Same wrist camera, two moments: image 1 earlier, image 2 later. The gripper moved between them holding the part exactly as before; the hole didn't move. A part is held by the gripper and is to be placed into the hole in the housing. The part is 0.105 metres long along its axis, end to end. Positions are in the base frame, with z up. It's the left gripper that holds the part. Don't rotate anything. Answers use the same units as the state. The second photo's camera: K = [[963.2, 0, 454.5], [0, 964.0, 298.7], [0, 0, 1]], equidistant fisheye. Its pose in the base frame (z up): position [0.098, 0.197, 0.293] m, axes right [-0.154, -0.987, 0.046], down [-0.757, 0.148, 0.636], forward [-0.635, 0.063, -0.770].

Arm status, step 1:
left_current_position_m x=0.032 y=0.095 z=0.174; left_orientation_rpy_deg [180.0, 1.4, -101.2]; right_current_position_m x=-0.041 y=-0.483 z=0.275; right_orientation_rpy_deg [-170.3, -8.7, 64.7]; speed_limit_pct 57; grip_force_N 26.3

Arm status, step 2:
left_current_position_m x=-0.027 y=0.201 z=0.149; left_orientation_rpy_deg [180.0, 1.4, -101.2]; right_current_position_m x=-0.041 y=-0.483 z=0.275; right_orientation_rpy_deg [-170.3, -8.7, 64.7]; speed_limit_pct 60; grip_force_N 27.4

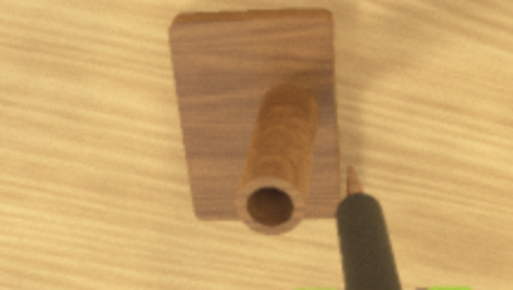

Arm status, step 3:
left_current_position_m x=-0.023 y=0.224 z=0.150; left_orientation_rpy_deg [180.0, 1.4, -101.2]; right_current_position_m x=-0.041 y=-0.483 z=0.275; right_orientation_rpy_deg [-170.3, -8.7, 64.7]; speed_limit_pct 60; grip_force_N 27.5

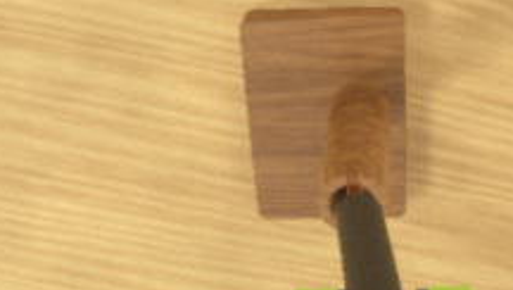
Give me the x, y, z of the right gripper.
x=-0.041 y=-0.483 z=0.275
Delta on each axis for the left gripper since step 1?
x=-0.055 y=0.129 z=-0.024
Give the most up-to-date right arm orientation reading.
[-170.3, -8.7, 64.7]
